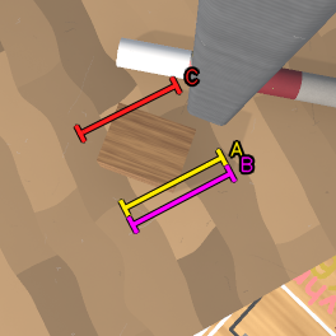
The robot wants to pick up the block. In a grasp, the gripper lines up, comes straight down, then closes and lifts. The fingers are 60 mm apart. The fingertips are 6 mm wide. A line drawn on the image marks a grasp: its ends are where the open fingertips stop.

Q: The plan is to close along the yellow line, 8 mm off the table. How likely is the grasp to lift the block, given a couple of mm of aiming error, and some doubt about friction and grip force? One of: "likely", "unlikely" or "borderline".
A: unlikely
